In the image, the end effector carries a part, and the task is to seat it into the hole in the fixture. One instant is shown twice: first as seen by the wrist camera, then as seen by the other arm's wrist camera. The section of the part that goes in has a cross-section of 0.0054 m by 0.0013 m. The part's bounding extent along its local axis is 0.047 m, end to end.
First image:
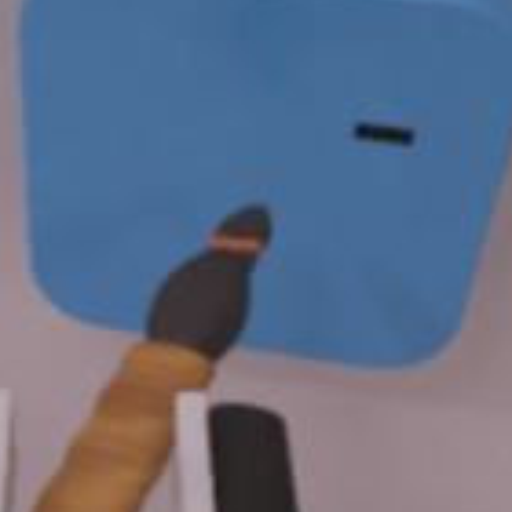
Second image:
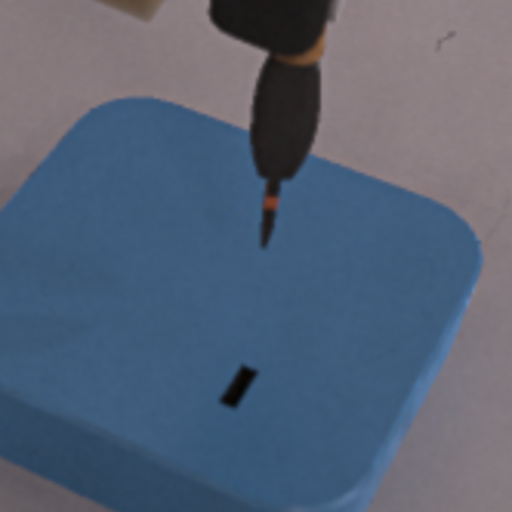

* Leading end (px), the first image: x=258, y=207
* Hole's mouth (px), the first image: x=384, y=134
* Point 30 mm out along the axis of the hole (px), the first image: x=370, y=344
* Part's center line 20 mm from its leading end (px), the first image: x=177, y=350
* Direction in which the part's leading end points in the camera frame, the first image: [0.44, -0.68, 0.59]
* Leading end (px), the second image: x=263, y=243
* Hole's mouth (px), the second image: x=238, y=386
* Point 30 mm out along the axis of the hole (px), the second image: x=277, y=177
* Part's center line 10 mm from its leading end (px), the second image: x=277, y=156
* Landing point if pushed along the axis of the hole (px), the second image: x=252, y=304
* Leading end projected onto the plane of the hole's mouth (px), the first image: x=268, y=148
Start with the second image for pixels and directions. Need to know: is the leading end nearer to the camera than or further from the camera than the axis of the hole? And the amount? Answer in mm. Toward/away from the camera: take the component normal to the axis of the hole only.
12 mm further
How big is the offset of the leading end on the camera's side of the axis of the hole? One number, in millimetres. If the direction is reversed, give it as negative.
-12
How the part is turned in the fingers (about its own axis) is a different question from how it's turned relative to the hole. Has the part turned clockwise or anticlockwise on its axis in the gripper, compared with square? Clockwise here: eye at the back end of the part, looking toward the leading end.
Anticlockwise
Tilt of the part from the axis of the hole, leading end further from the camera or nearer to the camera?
Nearer
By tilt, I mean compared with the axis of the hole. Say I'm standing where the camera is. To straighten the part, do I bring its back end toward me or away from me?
Toward
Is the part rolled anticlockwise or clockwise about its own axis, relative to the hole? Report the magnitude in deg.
21° anticlockwise
